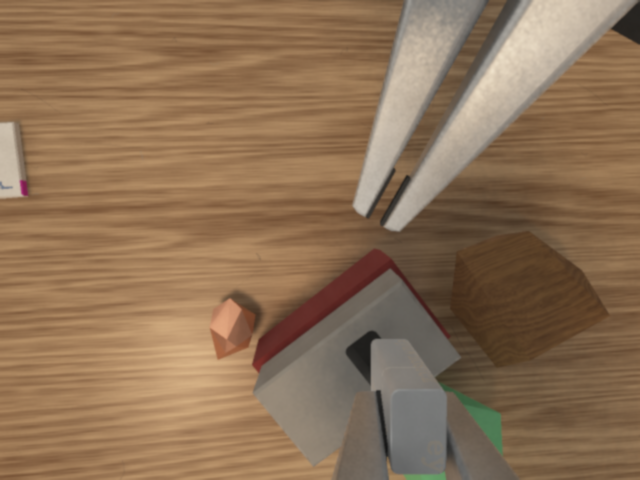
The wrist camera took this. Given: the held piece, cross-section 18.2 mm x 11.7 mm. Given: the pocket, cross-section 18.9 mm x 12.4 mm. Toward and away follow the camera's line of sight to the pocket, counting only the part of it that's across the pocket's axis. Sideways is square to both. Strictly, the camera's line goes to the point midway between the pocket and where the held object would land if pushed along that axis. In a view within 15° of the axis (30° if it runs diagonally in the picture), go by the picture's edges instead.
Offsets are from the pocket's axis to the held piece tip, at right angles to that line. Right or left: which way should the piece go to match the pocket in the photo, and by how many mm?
Left, 4 mm
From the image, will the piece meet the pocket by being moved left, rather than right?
Yes
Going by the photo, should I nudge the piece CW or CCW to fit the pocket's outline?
Nudge it 38° CCW.
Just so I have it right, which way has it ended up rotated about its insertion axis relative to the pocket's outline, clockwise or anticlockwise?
Clockwise
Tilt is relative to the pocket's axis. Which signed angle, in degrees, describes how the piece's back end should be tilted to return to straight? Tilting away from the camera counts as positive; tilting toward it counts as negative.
+4°
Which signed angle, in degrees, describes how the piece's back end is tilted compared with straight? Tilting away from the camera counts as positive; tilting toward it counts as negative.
-4°
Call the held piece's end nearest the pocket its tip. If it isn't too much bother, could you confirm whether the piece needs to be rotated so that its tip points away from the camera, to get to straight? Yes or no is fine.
No
